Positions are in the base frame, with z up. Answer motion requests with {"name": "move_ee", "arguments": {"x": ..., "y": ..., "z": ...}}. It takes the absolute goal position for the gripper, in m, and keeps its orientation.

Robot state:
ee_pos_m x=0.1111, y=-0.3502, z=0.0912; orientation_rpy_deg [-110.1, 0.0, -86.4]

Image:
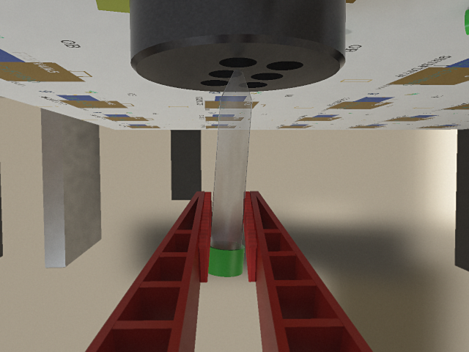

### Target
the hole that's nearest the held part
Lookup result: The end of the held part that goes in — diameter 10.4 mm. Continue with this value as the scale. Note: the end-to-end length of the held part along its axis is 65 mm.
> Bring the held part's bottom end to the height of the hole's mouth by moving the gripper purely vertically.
{"name": "move_ee", "arguments": {"x": 0.1111, "y": -0.3502, "z": 0.0885}}

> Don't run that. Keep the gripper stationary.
{"name": "move_ee", "arguments": {"x": 0.1111, "y": -0.3502, "z": 0.0912}}
